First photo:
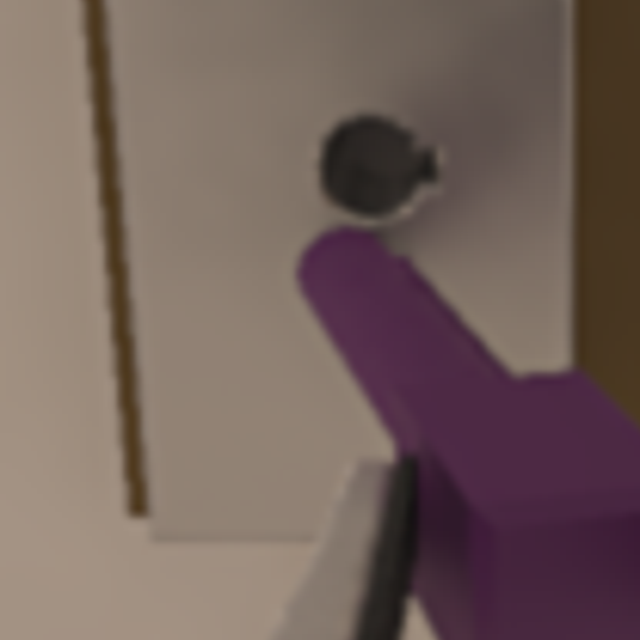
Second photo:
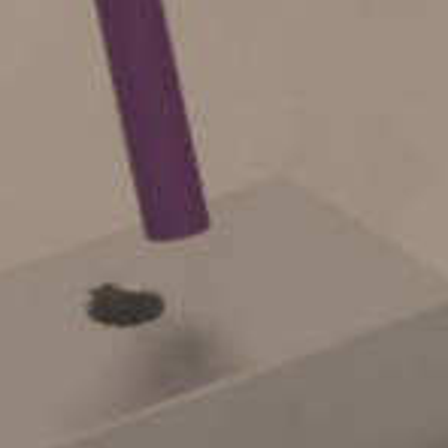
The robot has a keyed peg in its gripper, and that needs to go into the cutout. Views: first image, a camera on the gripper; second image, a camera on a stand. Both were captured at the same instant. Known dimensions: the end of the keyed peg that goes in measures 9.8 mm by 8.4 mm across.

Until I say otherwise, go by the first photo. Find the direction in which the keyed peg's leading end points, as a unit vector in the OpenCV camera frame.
[-0.29, -0.30, 0.91]
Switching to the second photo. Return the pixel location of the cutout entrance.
[125, 306]
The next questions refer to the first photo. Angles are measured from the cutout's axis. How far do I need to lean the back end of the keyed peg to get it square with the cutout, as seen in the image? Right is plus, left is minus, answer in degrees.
-16.7°
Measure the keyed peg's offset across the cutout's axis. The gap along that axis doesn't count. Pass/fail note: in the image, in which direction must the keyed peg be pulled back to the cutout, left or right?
Right
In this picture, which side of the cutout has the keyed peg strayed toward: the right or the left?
It has strayed toward the left.
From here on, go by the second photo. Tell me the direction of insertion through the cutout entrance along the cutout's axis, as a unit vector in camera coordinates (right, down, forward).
[0.10, 0.93, 0.35]
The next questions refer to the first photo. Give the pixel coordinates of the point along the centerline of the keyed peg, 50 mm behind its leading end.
[494, 475]
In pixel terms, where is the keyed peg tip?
[344, 273]
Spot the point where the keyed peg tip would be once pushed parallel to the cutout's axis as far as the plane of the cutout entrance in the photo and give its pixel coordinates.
[355, 249]
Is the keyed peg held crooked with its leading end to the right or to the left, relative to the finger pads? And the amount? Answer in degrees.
Left, 16.7 deg
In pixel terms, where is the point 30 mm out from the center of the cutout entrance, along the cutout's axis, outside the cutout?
[331, 245]
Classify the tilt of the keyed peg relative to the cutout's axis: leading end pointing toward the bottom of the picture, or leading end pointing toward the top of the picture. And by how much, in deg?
Up, 0.7 deg
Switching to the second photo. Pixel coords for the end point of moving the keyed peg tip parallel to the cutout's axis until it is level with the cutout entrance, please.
[182, 293]
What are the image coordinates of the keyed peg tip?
[178, 232]
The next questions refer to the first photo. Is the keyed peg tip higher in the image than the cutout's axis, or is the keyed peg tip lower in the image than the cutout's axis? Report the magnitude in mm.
Lower, 7.5 mm
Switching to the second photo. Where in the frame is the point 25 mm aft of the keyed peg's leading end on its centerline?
[137, 42]
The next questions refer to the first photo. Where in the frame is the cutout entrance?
[370, 169]
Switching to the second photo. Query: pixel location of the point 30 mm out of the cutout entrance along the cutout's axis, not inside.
[109, 94]
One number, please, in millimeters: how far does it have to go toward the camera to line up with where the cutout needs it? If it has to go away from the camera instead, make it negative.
+2.4 mm
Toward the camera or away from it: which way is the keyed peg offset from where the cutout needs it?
Away
